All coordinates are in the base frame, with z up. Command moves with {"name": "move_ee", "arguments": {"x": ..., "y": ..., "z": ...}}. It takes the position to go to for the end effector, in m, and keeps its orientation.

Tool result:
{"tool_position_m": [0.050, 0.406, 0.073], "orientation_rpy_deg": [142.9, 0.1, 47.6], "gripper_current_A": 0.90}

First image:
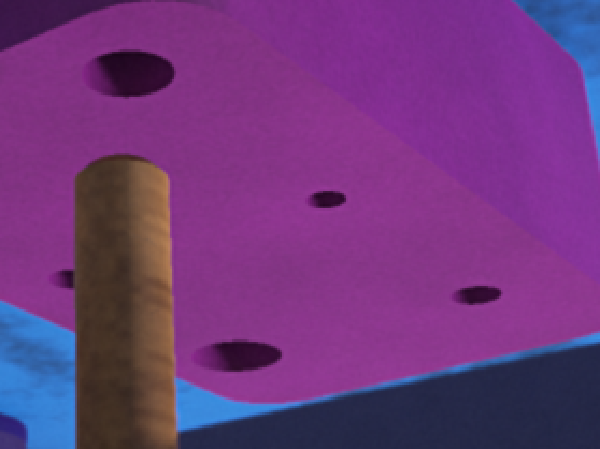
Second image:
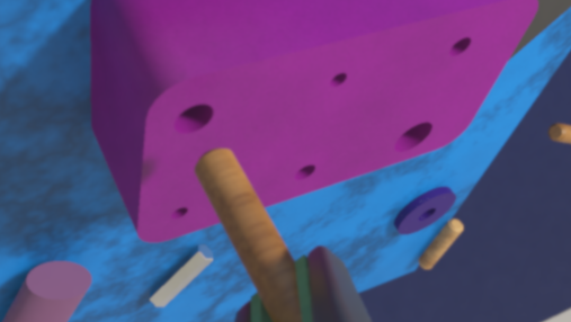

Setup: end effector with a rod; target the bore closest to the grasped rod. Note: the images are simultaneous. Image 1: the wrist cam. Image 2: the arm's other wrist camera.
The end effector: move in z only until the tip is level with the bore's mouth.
{"name": "move_ee", "arguments": {"x": 0.050, "y": 0.406, "z": 0.063}}

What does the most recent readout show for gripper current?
0.90 A

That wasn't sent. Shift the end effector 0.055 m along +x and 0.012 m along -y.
{"name": "move_ee", "arguments": {"x": 0.105, "y": 0.394, "z": 0.073}}
